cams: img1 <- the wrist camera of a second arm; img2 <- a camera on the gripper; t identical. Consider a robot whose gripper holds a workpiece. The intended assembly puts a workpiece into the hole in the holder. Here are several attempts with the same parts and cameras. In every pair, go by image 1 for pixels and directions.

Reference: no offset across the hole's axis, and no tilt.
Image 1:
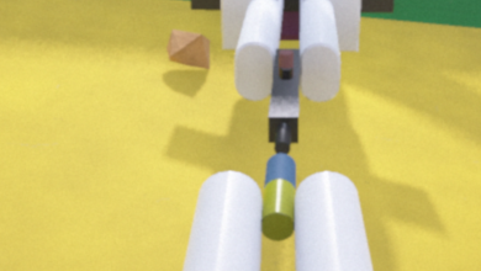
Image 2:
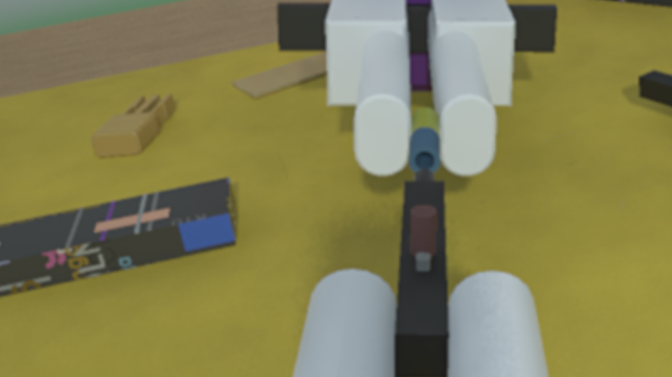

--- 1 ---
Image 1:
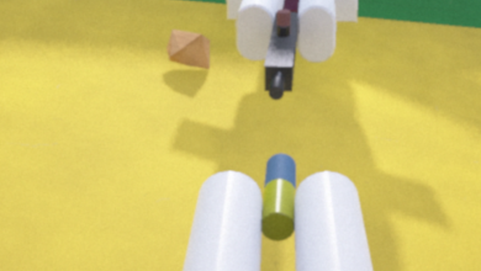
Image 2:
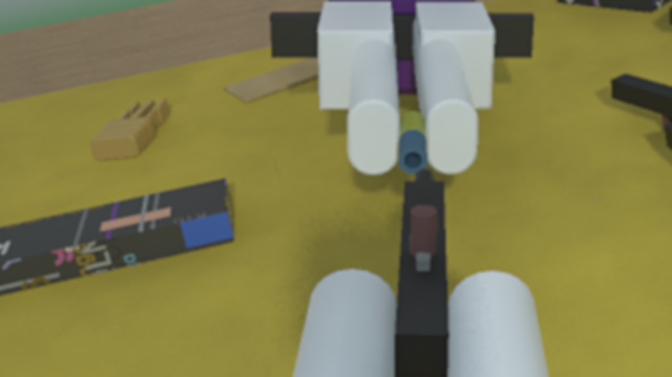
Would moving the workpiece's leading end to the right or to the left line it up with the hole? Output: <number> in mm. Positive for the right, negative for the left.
3

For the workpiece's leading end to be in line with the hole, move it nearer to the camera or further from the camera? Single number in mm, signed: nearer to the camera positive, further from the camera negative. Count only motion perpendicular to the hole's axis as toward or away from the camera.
-8

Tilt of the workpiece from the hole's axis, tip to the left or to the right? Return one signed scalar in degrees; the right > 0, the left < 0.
-1

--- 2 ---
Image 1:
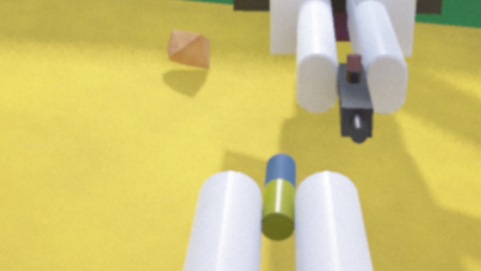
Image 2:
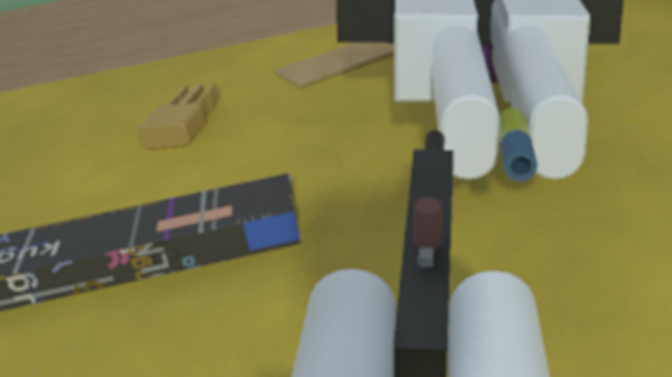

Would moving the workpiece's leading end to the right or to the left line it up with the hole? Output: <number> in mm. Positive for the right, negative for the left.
-19

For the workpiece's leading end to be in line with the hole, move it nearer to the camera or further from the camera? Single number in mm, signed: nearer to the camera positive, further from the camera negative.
-6

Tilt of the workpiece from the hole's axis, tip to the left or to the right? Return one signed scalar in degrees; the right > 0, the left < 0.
-2

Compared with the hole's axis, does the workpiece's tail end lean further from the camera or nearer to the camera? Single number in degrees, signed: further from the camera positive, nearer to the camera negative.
9
